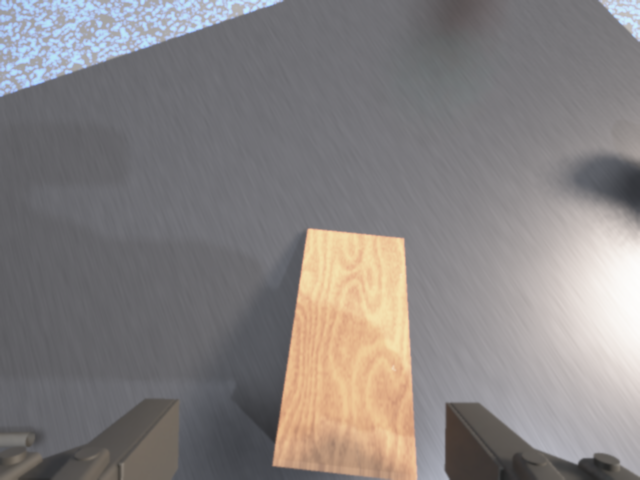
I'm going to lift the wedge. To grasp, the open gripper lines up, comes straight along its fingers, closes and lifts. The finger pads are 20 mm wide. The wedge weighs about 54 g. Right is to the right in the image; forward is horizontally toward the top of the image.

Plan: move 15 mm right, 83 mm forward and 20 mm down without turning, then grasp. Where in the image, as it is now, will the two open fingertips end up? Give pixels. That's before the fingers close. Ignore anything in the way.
(254, 207) and (444, 210)

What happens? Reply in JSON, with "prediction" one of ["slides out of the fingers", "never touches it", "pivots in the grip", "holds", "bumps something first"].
{"prediction": "never touches it"}
